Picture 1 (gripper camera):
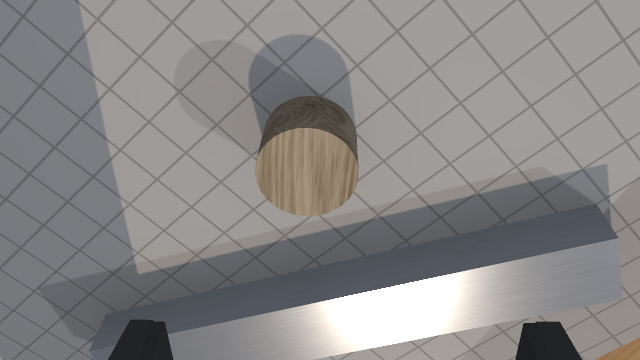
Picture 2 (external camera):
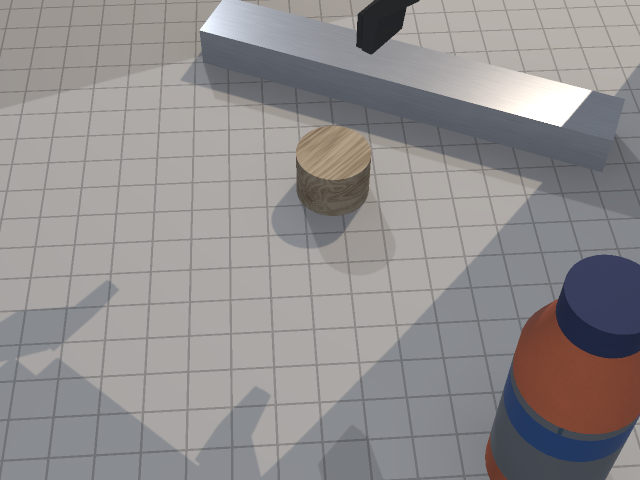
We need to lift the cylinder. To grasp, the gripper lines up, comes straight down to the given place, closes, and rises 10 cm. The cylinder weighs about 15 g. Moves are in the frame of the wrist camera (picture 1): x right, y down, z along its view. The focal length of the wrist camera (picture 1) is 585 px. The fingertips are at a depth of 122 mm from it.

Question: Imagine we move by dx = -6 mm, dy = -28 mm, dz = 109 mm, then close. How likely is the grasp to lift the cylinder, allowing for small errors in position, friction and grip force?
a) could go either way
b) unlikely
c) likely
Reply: b

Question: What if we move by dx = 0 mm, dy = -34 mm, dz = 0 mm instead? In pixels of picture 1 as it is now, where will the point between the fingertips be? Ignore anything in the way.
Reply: (342, 192)

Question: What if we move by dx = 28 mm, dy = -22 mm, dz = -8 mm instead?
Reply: (486, 257)
